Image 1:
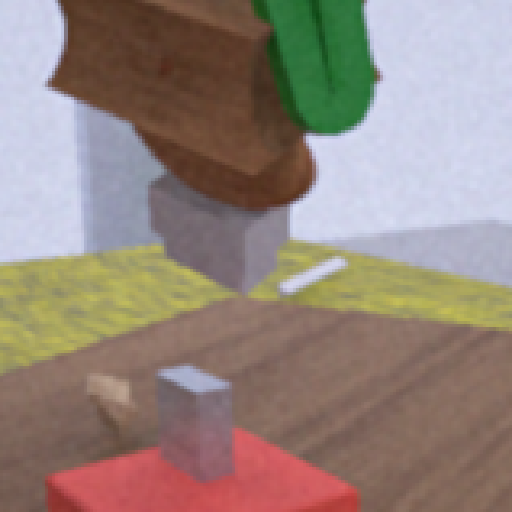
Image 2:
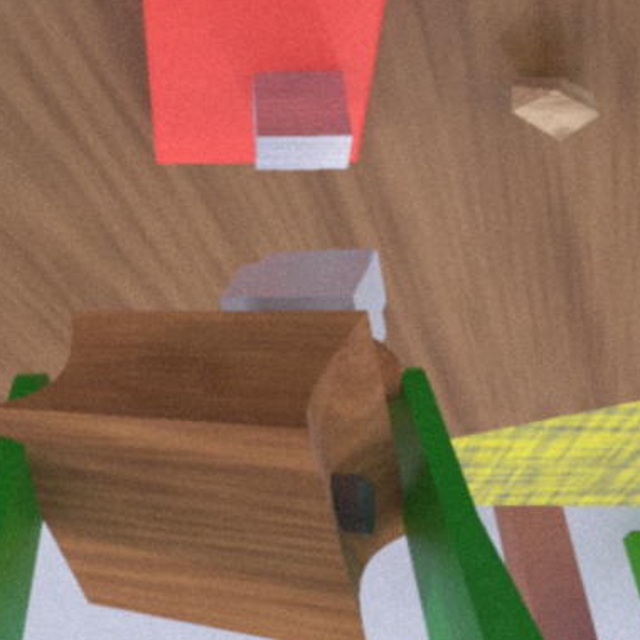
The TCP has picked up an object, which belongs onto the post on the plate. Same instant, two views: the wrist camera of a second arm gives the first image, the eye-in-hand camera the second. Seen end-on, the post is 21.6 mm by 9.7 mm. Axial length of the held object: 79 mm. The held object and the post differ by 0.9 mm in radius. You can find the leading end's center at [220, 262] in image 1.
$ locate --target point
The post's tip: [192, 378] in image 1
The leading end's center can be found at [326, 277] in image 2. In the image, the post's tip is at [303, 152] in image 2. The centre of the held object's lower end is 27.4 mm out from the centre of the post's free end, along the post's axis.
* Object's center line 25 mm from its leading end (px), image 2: [288, 341]
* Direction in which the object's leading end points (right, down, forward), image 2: [0.39, -0.62, 0.68]
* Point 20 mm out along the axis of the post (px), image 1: [188, 300]

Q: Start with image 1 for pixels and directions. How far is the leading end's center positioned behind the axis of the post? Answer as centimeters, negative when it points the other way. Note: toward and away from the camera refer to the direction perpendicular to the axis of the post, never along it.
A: +0.96

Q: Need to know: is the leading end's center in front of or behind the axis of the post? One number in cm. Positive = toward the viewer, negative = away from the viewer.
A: -0.96

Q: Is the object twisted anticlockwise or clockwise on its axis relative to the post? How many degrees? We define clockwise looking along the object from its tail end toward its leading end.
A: 20° anticlockwise

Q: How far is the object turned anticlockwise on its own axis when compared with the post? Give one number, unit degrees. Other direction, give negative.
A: +20
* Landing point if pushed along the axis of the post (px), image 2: [316, 191]
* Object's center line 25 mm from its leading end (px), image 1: [218, 180]
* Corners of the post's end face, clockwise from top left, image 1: [155, 372], [188, 365], [231, 385], [197, 393]

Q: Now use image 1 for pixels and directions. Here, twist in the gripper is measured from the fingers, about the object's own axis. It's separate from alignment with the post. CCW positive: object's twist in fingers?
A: +16°
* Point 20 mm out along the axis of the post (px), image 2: [309, 215]
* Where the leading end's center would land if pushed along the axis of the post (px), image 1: [224, 366]

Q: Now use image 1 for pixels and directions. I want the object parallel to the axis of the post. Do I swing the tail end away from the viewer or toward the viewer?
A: Away

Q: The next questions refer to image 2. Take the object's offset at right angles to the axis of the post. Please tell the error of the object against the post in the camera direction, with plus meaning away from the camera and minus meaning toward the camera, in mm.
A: +12.6 mm
